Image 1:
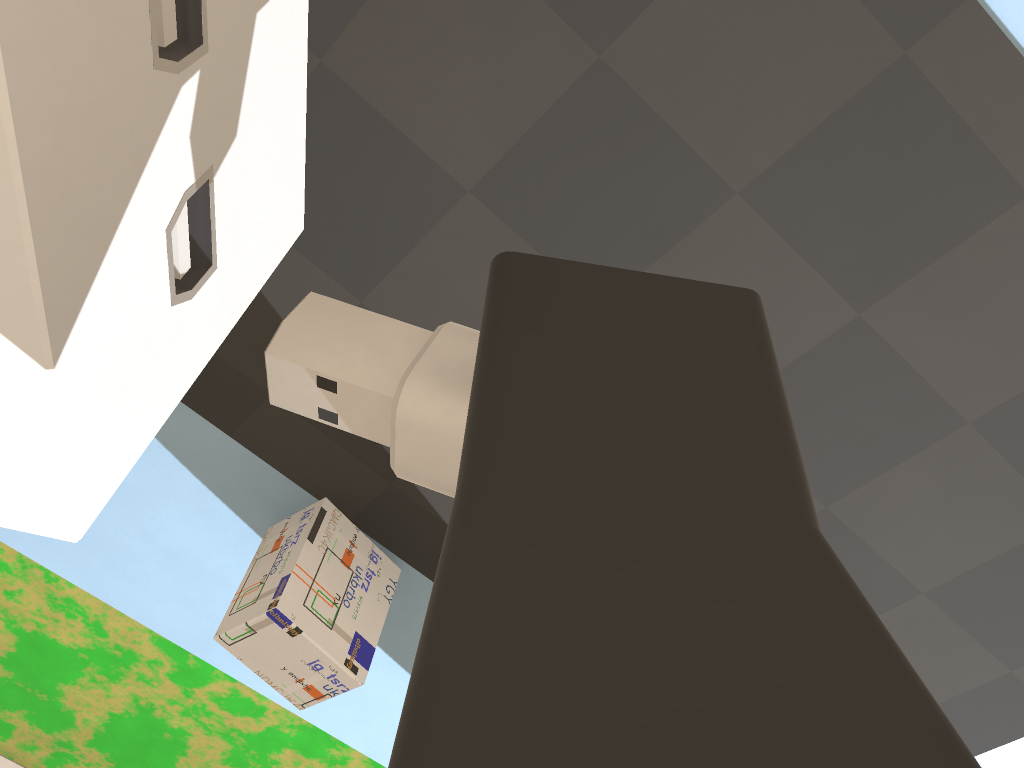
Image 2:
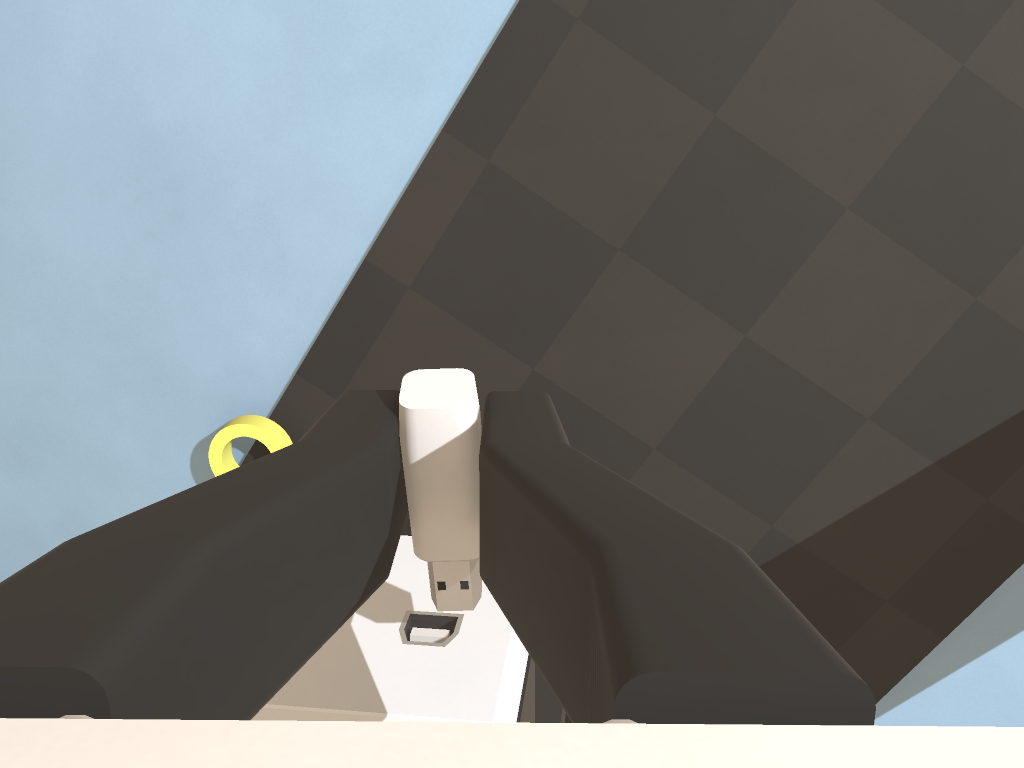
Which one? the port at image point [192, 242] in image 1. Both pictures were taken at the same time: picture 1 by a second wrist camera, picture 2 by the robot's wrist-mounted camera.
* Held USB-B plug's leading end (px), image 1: (288, 352)
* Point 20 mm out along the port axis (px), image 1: (423, 289)
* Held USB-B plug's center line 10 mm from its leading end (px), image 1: (396, 389)
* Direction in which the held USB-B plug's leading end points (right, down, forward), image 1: [-0.93, -0.31, 0.20]
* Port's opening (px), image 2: (429, 628)
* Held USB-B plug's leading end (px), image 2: (456, 595)
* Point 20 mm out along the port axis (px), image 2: (425, 523)
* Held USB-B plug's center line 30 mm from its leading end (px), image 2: (442, 443)
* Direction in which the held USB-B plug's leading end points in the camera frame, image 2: [0.04, 0.84, 0.54]
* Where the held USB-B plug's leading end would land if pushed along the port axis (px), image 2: (458, 647)
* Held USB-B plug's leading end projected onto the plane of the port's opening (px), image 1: (173, 328)
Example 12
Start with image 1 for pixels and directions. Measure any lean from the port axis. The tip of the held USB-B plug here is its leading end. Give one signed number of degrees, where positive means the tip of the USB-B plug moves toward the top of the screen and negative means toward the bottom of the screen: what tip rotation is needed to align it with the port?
-7
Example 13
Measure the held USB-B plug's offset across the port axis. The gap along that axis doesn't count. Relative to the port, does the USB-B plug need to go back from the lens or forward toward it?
Back from the lens, 1 mm.
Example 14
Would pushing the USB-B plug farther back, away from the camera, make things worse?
No
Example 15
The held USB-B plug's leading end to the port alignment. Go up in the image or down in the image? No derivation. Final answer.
Up
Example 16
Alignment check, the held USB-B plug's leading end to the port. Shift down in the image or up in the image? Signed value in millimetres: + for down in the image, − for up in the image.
-7
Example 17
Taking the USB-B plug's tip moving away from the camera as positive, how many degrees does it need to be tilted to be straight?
-10°
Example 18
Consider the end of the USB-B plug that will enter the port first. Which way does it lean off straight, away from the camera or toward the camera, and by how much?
Away from the camera, 10°
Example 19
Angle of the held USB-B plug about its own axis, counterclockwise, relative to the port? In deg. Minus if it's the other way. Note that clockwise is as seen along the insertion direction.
7
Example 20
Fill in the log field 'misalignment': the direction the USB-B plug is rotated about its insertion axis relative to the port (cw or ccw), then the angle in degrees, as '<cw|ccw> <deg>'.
ccw 7
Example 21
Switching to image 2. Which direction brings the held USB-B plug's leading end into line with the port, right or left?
Left
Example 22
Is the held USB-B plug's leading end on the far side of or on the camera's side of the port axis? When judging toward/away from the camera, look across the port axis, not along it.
Camera's side
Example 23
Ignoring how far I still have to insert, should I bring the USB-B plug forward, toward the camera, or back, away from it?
I should bring it back.
